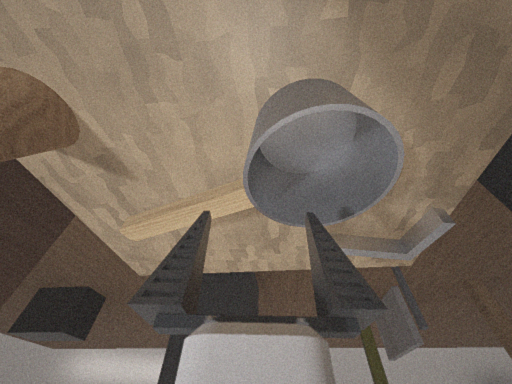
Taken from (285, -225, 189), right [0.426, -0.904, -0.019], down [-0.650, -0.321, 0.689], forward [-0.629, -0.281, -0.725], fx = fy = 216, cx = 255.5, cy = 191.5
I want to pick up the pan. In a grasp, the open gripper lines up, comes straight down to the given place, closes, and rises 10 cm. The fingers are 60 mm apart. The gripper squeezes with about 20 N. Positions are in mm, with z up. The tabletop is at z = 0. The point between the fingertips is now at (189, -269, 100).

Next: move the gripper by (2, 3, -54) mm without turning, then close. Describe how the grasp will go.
It's held firmly, and lifts cleanly.
